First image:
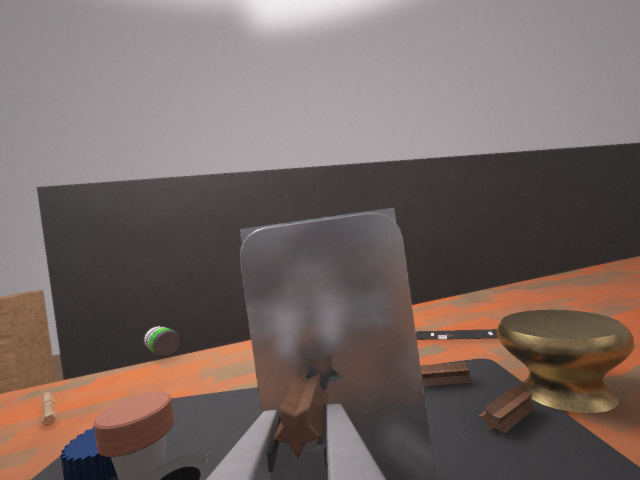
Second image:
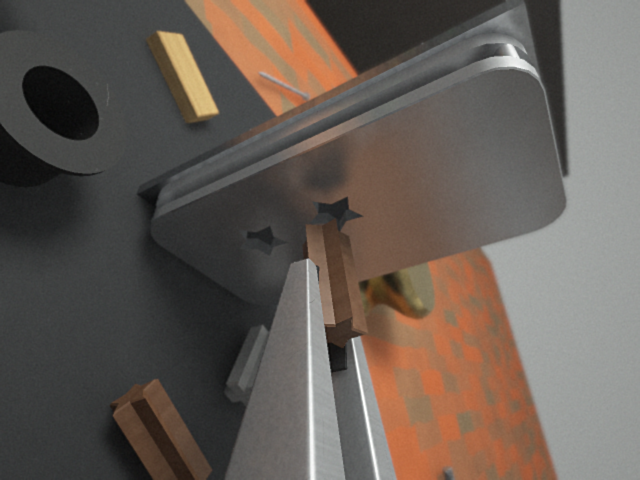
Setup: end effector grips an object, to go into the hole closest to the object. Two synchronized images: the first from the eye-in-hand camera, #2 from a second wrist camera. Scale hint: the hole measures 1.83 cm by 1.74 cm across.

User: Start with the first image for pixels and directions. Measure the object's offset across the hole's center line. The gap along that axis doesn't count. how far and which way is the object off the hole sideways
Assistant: 4.3 mm left
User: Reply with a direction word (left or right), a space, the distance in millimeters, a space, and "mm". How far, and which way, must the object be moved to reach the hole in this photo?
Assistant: right 4.3 mm
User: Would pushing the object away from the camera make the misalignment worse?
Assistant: Yes
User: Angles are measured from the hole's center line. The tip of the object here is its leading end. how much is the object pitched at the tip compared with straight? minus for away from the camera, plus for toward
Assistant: -8°
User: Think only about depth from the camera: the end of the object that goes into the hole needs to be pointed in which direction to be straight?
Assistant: Toward the camera
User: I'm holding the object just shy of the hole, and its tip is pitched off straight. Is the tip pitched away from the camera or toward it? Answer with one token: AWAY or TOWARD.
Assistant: AWAY
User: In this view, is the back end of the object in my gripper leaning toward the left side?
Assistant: Yes
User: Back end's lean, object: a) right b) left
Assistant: b
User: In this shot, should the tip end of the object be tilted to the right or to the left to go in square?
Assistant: It should be tilted to the left.
